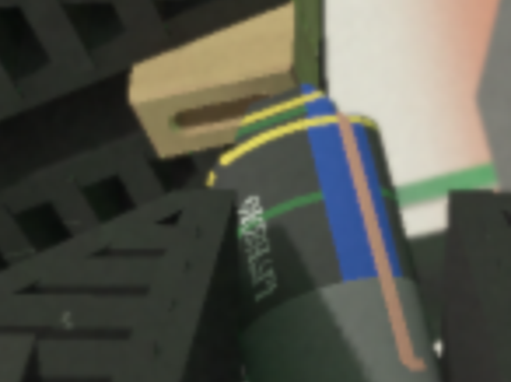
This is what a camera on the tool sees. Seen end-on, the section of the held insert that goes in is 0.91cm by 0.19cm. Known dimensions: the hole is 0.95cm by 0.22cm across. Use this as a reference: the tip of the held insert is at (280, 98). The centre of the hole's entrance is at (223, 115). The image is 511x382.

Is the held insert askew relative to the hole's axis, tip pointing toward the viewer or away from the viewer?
Away

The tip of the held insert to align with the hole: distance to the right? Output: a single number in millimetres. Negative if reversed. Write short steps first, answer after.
Tip at (280, 98), hole at (223, 115)
Gap along the axis ≈ 0.7 mm
Pushed straight in, it lands at (280, 92)
Its miss has a component of 55.6 px to the right
Scale that way ≈ 11.47 px/mm
Offset = 55.6 / 11.47 = 4.8 mm
Final answer: -4.8

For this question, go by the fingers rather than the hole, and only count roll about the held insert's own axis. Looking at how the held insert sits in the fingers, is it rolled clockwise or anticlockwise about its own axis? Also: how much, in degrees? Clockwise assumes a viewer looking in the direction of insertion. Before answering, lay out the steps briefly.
Across its tip, its midline runs from (248, 110) to (312, 86)
Square in the fingers, that would run from (246, 102) to (314, 94)
So it's rolled about 17° anticlockwise
Final answer: Anticlockwise, 17 deg

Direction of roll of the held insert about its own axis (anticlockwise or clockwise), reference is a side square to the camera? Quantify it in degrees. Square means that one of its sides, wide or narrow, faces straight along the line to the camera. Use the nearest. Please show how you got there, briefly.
Across its tip, its midline runs from (248, 110) to (312, 86)
Square to the camera, that would run from (247, 106) to (314, 90)
So it's rolled about 9° anticlockwise
Final answer: Anticlockwise, 9 deg

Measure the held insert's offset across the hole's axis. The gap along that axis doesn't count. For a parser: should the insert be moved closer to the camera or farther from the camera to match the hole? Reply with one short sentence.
It should be moved farther from the camera.

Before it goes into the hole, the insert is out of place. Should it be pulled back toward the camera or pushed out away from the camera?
Pushed out

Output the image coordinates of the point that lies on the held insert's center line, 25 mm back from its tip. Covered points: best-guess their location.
(329, 315)

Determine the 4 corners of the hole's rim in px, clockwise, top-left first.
(169, 116), (270, 95), (278, 113), (178, 134)

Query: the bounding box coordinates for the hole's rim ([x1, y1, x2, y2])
[169, 95, 278, 134]

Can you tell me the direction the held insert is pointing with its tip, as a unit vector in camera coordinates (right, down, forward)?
[-0.15, -0.74, 0.65]
